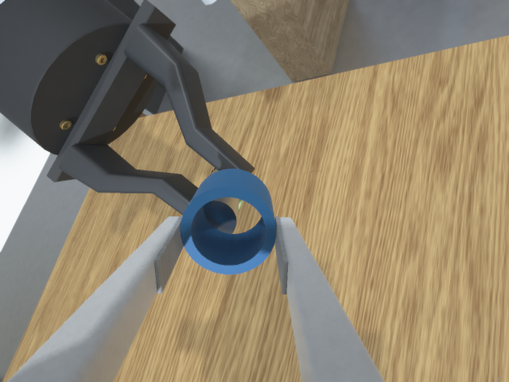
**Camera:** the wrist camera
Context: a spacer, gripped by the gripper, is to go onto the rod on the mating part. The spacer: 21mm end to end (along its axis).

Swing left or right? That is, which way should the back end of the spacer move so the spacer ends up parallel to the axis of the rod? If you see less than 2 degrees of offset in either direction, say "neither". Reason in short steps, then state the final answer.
Leading end at (233, 206)
20 mm back along its center line: (228, 230)
If it were straight, that would be at (228, 230)
The difference has a component of 0.0 px right
At about 3.45 px/mm, that's 0.0 / 3.45 = 0.0 mm
Its back end leans asin(0.0 / 20) = 0° that way
=> neither

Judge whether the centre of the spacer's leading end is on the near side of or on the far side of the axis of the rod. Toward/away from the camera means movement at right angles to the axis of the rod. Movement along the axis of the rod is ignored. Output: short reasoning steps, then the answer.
Leading end at (233, 206), rod at (215, 221)
Gap along the axis ≈ 2.8 mm
Pushed straight on, it lands at (233, 203)
Its miss has a component of 21.2 px to the near side
Scale that way ≈ 2.55 px/mm
Offset = 21.2 / 2.55 = 8.3 mm
=> near side

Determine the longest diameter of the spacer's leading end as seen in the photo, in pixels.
78 px

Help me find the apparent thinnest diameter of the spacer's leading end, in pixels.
72 px

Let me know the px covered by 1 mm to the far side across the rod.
2.5
